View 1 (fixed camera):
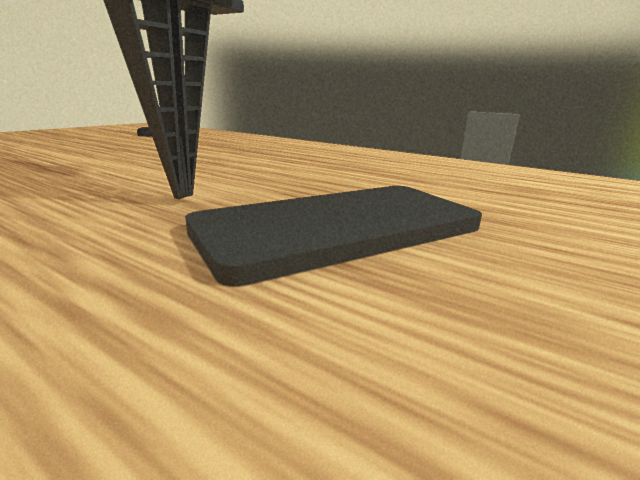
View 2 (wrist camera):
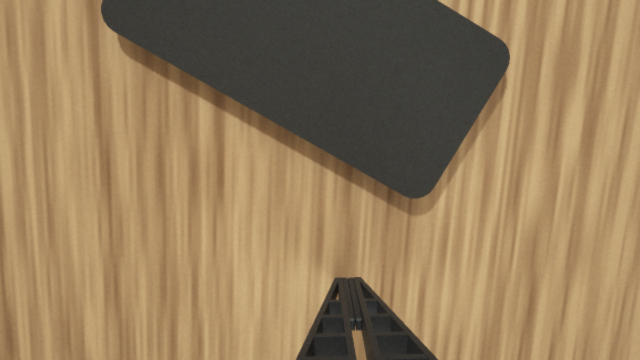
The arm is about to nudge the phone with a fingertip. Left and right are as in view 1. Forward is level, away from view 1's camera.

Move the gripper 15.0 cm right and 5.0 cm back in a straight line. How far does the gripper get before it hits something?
About 4.9 cm
